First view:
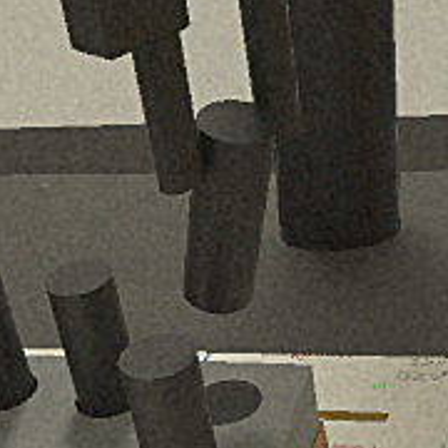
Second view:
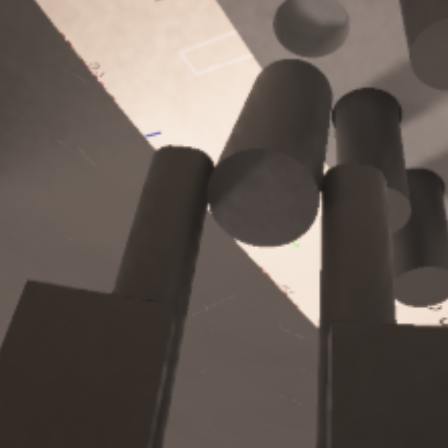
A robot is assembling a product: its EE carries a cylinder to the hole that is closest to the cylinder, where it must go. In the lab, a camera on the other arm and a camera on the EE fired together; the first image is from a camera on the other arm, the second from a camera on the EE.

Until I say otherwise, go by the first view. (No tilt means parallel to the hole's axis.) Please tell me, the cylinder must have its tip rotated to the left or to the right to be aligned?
To the right.

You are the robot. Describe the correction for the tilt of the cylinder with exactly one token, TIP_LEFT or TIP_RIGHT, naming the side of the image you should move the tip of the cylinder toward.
TIP_RIGHT

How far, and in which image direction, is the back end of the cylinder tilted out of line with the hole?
13° to the right

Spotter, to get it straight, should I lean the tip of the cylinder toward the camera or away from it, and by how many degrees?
Toward the camera, 11°

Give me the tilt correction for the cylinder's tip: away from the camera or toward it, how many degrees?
Toward the camera, 11°

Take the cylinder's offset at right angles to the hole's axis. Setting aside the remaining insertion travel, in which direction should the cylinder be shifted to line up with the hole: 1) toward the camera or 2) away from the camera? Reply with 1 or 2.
1

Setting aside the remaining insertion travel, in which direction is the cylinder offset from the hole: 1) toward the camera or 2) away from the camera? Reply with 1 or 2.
2

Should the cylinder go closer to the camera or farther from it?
Closer

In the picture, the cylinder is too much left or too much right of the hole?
Too much right
